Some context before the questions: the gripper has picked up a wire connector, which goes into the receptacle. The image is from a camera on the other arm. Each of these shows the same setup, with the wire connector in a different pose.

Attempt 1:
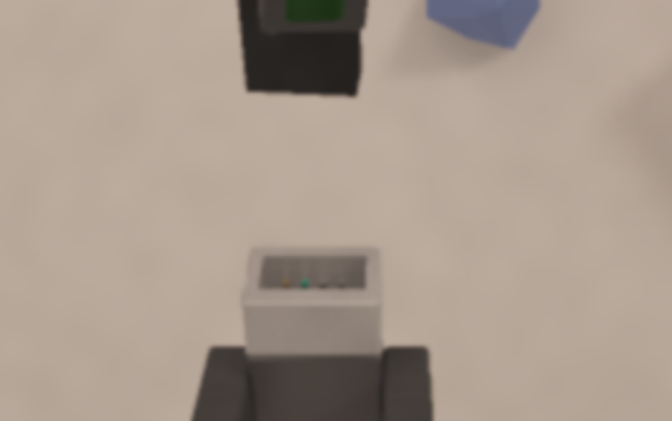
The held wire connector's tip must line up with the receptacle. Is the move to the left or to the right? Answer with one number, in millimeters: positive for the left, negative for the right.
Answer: 0.3

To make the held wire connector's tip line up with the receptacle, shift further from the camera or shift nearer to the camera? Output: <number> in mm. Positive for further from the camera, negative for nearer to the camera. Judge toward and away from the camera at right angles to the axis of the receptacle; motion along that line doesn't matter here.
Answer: -4.2
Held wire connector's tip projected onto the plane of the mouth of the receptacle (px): (314, 243)

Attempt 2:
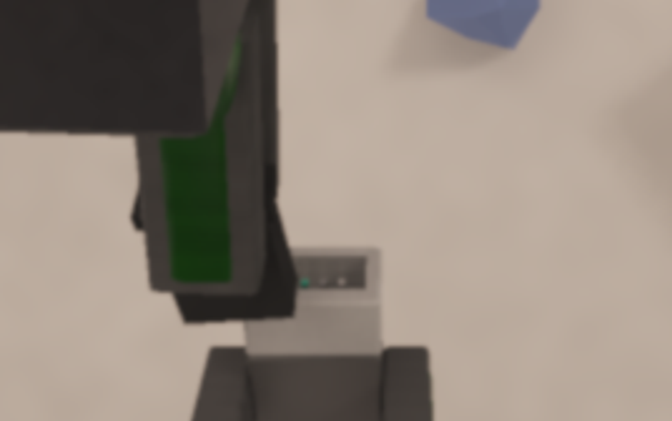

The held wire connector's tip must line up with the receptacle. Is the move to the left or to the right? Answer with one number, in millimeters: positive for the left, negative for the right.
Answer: -7.5

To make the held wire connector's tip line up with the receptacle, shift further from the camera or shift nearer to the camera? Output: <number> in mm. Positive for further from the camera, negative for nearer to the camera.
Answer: 4.7
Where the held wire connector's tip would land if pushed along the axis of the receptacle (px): (244, 316)

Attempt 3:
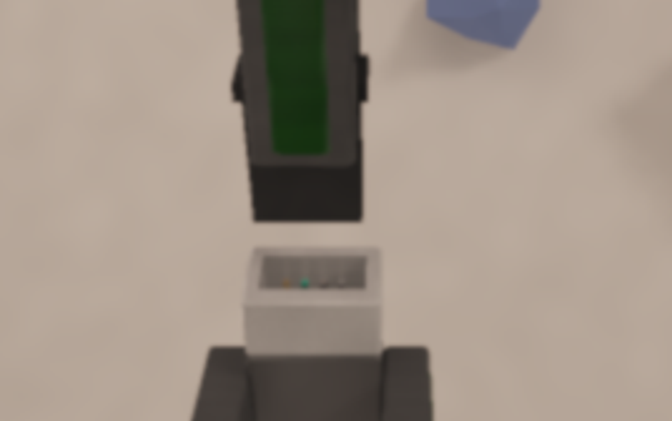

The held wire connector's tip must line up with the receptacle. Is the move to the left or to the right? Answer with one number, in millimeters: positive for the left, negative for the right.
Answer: 0.0

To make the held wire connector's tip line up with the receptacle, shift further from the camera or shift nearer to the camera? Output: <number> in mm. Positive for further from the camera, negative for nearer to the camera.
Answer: 0.0
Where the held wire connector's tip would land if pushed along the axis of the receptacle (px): (313, 272)

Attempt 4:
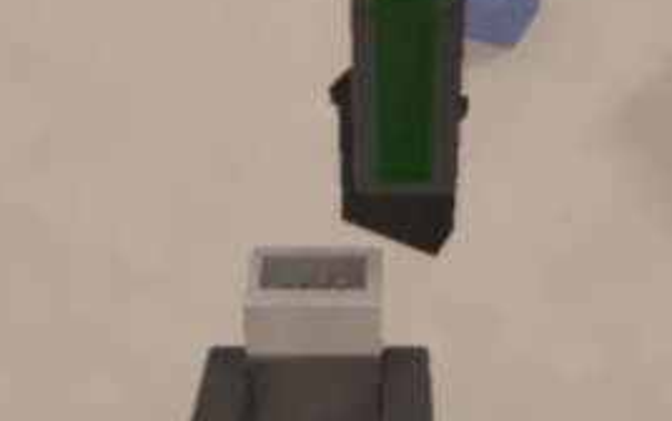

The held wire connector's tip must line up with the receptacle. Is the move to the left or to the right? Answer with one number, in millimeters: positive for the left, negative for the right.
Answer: 9.1

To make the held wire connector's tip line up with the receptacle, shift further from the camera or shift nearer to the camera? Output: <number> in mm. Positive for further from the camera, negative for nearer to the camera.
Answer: -0.1
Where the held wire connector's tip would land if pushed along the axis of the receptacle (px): (397, 268)

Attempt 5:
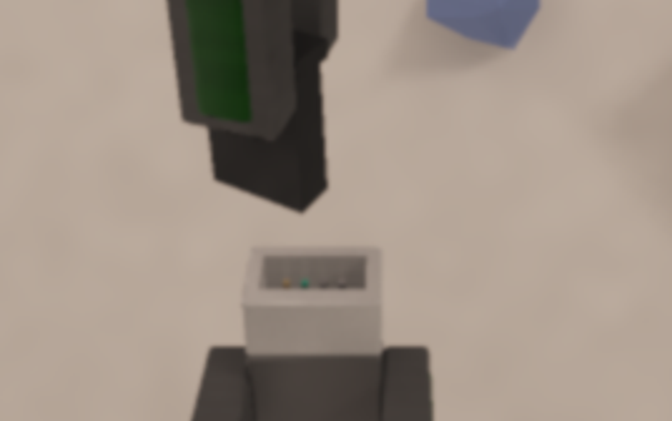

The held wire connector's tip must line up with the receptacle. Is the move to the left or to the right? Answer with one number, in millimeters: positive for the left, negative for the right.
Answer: -3.8
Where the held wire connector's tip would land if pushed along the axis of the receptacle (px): (277, 273)

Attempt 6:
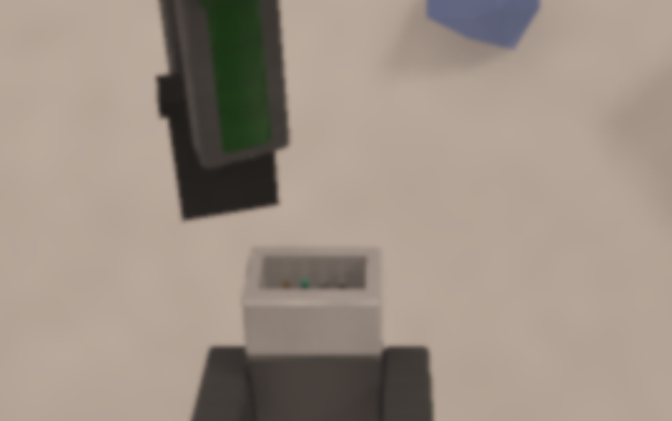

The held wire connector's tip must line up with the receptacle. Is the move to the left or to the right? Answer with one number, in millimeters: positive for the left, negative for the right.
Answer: -8.5

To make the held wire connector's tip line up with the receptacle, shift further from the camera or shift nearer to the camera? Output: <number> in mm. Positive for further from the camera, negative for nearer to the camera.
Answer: -11.8
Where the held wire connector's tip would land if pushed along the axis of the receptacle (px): (230, 206)

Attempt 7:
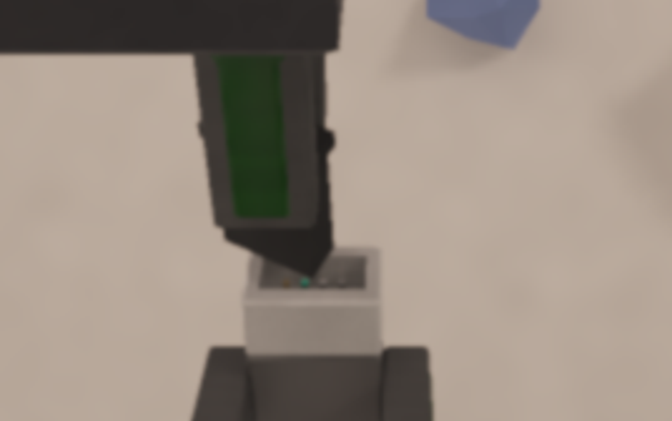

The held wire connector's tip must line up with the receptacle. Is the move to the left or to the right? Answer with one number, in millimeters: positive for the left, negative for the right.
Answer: -3.4

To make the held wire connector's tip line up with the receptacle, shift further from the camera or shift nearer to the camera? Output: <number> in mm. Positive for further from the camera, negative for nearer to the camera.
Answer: -1.5
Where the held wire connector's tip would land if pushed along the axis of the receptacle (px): (280, 265)

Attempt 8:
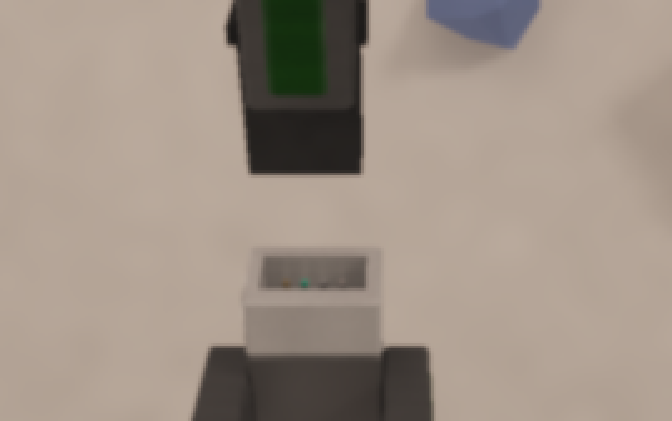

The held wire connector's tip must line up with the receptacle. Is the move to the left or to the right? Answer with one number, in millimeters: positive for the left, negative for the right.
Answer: 0.0

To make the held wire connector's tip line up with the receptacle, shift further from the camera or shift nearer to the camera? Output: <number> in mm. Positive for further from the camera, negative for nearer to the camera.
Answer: 0.1
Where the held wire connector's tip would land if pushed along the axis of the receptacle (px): (313, 272)
